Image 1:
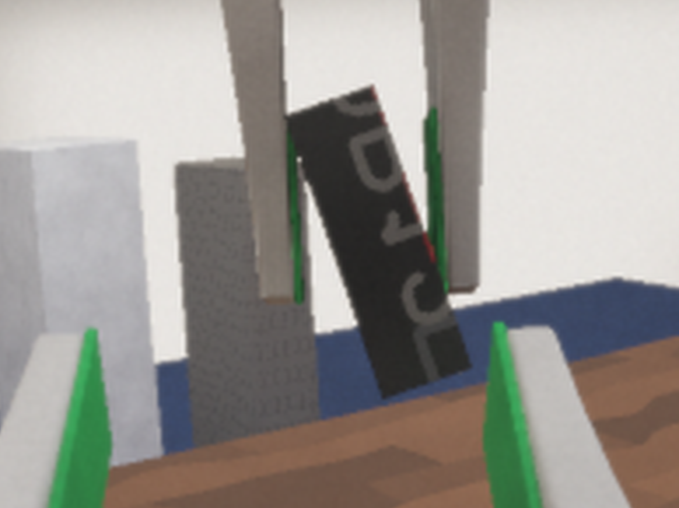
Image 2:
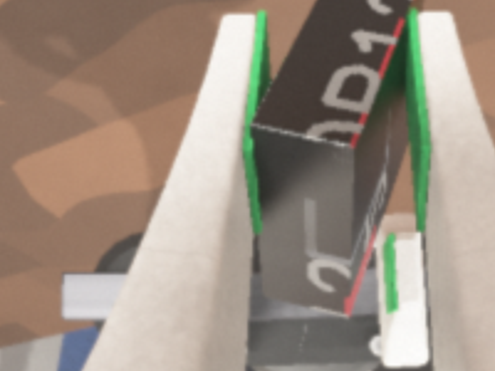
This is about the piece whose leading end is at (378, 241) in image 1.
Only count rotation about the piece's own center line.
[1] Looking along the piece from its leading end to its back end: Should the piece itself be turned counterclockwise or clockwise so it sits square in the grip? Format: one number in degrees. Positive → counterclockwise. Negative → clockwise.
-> -16

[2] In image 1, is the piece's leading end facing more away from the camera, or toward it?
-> toward

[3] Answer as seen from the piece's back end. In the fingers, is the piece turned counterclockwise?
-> no

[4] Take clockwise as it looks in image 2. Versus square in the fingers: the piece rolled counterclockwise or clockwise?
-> clockwise
